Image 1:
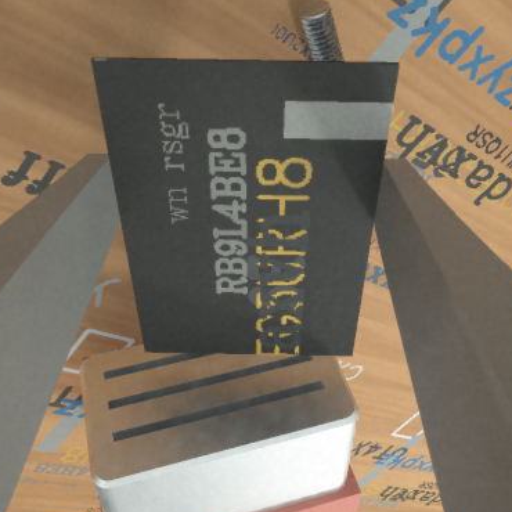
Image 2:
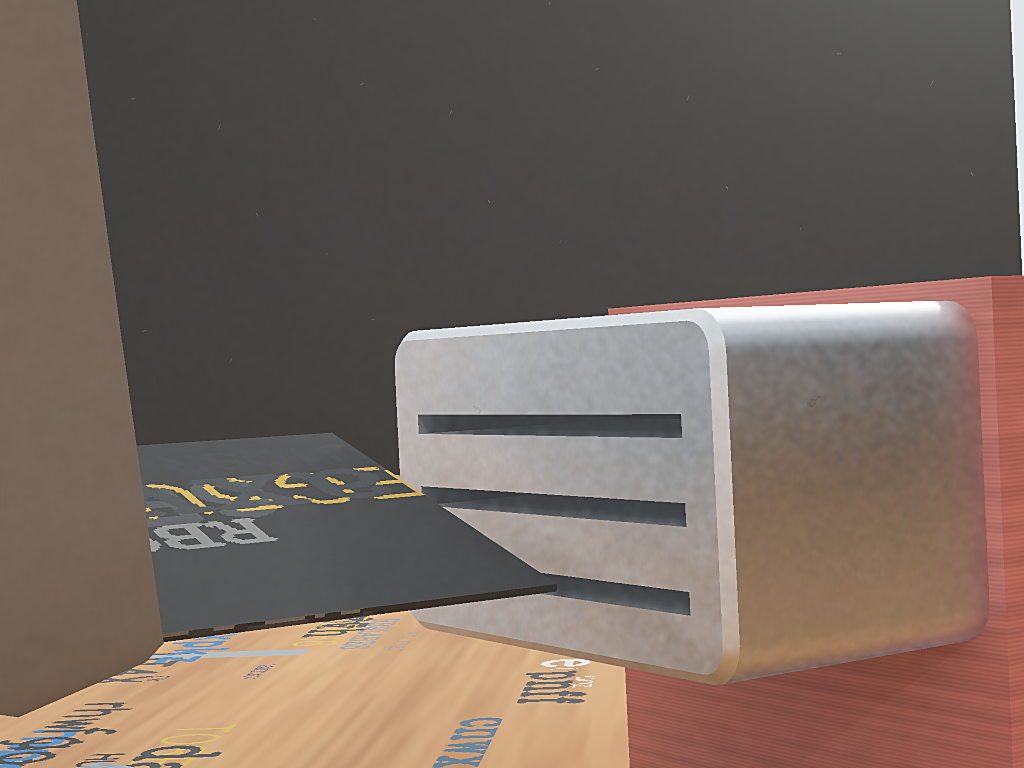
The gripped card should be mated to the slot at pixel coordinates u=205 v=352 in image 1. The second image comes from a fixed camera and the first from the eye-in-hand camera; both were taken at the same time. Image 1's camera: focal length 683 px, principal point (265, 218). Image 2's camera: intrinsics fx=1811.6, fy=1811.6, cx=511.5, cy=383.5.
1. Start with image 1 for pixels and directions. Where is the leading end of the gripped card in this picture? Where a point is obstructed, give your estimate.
(248, 353)

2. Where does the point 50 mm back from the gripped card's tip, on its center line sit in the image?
(246, 212)

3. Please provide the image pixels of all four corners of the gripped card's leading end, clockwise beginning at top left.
(150, 350), (346, 353), (346, 356), (150, 352)

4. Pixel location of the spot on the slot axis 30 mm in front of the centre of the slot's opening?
(199, 279)

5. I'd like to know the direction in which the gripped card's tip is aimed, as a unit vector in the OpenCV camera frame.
[-0.01, 0.73, 0.68]

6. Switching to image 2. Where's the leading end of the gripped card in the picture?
(434, 504)

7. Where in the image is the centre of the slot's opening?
(543, 583)

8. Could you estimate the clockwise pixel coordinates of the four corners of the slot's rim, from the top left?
(424, 557), (689, 592), (690, 615), (425, 576)

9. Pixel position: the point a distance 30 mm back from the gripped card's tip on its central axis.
(201, 525)

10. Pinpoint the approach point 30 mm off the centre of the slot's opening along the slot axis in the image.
(315, 612)

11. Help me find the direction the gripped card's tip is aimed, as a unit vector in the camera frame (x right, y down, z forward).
[0.84, -0.04, 0.54]

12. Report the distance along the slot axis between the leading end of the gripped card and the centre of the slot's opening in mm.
8.7 mm

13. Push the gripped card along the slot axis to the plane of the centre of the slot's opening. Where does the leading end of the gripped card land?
(495, 498)

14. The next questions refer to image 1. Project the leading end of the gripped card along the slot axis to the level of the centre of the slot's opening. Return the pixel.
(248, 372)

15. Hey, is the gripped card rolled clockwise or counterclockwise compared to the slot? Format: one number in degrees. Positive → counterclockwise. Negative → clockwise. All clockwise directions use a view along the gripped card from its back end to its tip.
-17

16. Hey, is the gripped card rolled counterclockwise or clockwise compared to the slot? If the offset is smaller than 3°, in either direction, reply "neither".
clockwise

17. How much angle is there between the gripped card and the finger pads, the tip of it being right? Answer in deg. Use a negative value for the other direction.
0

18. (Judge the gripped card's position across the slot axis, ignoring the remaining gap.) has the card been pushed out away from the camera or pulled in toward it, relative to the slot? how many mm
pulled in toward the camera, 7.6 mm

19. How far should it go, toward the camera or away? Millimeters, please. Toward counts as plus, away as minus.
-7.6 mm

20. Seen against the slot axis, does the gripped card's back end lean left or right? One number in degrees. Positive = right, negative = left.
0
